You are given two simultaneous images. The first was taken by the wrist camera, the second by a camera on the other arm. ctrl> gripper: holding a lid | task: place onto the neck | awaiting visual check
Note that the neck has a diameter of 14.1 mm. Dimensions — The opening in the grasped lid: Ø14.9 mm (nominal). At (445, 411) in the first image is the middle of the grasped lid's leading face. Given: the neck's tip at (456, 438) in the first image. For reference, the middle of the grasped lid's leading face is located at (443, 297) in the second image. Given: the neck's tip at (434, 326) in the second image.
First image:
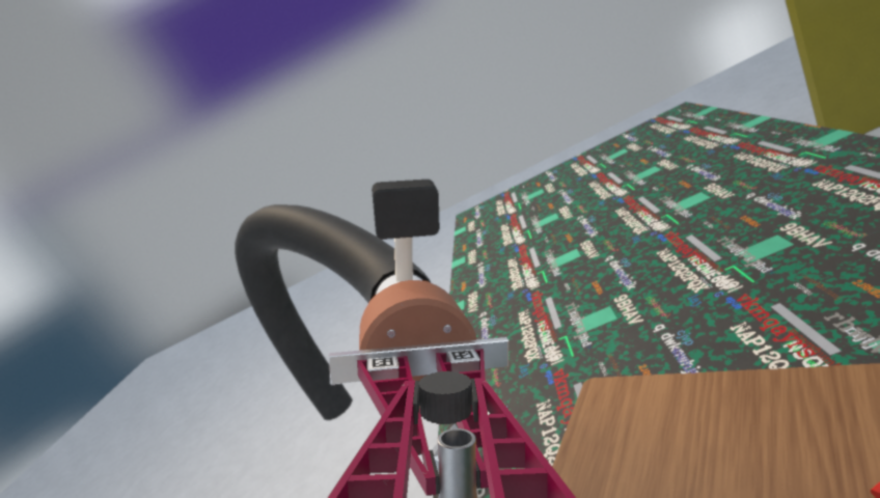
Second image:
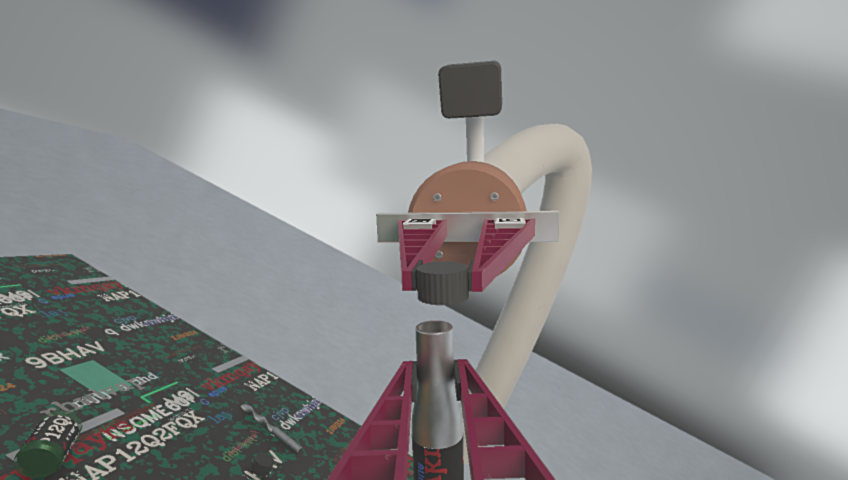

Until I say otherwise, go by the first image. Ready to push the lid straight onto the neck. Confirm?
No. Move the lid 4 mm right and 1 mm away from the camera. Then slide it straight on.
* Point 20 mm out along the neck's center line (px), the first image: (455, 387)
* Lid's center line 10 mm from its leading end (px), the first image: (445, 385)
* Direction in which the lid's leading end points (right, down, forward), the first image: [0.03, 0.98, 0.20]
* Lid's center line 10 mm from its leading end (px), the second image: (442, 271)
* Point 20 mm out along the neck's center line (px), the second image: (432, 274)
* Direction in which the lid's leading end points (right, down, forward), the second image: [0.03, 0.98, 0.21]
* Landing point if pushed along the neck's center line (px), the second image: (443, 326)
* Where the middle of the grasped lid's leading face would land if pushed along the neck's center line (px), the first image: (446, 439)
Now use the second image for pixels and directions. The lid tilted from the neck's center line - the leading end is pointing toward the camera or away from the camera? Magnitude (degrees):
0.0°
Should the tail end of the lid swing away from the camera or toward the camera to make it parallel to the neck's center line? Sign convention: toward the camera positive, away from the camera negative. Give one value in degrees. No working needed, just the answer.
0.0
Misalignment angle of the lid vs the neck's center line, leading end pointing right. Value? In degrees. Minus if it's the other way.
0.0
